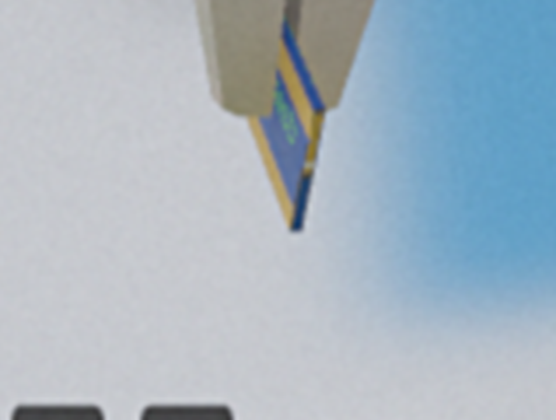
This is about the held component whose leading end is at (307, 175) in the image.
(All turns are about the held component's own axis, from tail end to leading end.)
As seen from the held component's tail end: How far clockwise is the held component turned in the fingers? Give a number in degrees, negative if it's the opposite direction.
3.6
